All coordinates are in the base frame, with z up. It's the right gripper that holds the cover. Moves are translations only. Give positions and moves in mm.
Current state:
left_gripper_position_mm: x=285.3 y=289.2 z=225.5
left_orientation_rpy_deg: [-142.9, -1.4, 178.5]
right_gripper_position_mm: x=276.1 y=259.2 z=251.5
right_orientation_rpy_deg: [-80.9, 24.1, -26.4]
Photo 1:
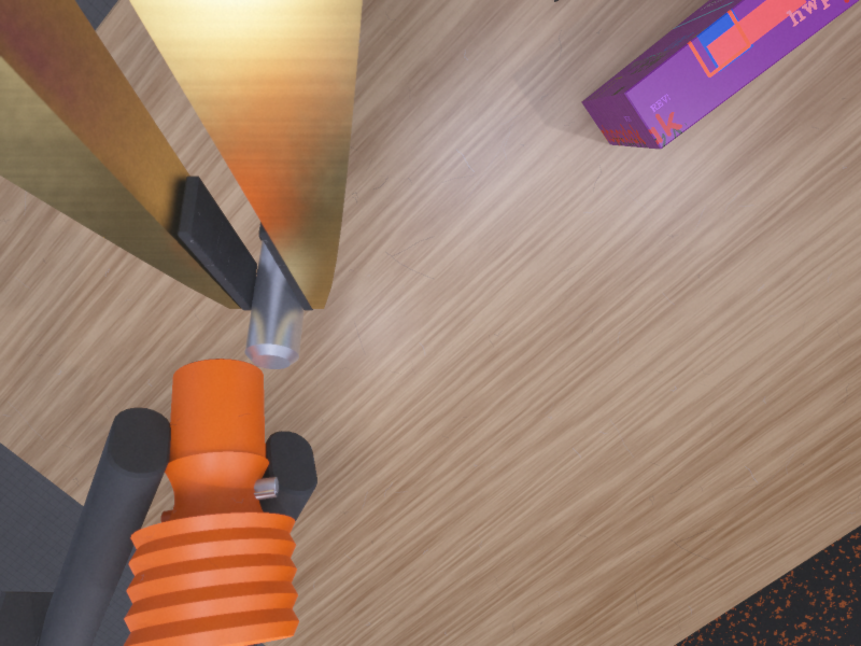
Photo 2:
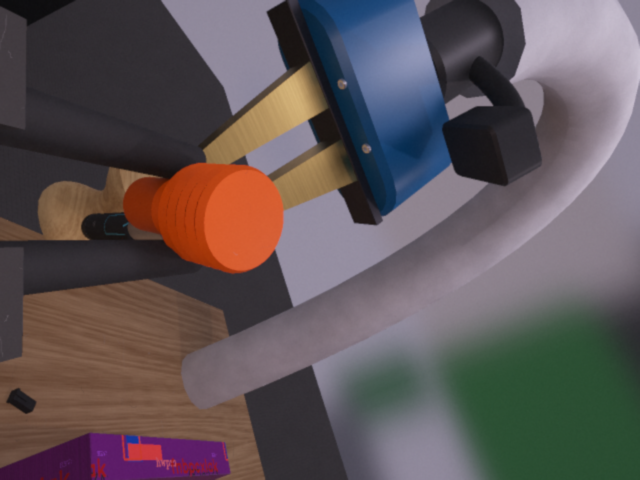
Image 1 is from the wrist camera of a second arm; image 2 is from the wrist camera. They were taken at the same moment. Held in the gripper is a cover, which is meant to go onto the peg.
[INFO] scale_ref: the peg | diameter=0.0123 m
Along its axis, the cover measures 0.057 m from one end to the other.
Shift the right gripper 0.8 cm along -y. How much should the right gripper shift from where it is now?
x=0.0 y=-8.0 z=0.0
